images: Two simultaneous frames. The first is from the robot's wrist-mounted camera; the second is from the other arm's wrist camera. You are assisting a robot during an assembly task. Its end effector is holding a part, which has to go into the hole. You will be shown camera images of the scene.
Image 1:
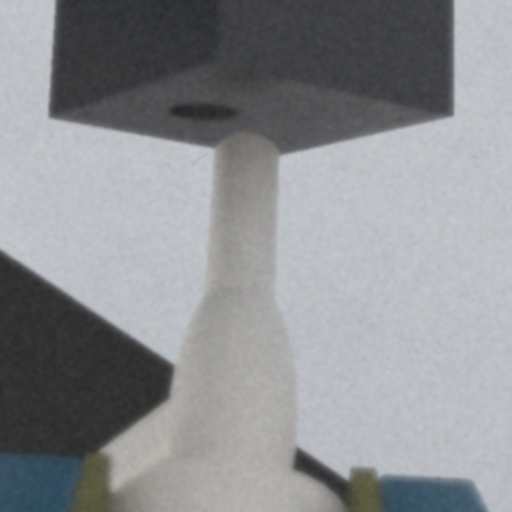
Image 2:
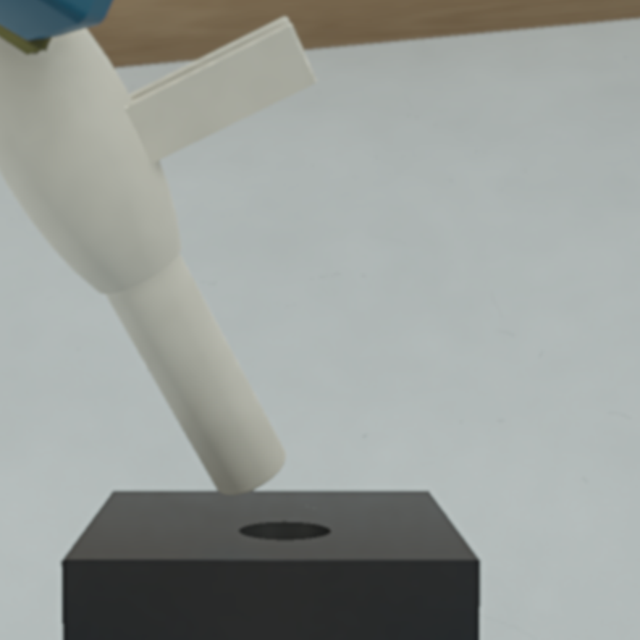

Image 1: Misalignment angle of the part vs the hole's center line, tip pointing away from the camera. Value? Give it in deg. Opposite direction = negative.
33
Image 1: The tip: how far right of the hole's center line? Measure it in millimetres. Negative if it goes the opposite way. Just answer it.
3
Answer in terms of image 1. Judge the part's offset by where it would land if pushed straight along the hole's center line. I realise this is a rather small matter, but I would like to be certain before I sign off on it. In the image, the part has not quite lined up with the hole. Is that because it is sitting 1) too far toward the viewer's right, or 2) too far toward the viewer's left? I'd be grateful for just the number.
1
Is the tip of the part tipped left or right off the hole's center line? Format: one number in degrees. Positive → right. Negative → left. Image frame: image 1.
1
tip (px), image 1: (246,154)
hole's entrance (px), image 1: (204,112)
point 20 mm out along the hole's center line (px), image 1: (192,419)
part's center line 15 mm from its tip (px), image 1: (237,337)
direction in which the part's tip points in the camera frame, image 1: [0.05, -0.70, 0.71]
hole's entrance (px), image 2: (284,530)
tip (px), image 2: (251,471)
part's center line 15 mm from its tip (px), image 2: (119,233)
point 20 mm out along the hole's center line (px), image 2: (285,144)
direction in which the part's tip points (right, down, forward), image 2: [0.43, 0.81, 0.40]
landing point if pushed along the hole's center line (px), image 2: (251,522)
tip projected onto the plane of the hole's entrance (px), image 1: (247,113)
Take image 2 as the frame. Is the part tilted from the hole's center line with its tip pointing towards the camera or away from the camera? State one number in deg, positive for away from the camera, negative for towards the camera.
22
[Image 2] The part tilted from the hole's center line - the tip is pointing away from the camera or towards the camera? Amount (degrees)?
22° away
